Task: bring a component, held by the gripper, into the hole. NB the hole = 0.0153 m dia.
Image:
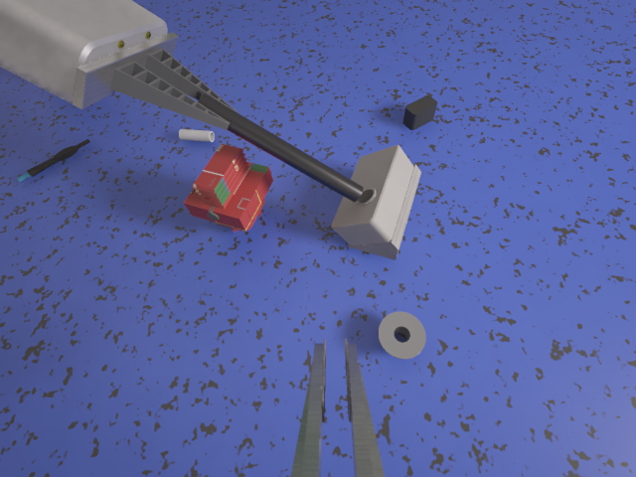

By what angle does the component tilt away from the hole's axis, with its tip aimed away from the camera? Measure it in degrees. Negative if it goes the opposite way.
-13

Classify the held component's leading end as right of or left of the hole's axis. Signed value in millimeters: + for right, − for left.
-4

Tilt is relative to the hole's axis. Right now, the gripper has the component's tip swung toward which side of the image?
Right

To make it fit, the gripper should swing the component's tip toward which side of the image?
Left
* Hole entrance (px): (365, 196)
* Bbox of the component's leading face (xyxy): [353, 186, 363, 202]
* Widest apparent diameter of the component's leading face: 18 px
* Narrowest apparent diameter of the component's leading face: 5 px
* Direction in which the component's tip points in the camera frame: [0.85, 0.45, 0.27]
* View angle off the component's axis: 72°
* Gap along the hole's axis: 7 mm
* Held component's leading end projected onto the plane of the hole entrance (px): (362, 199)
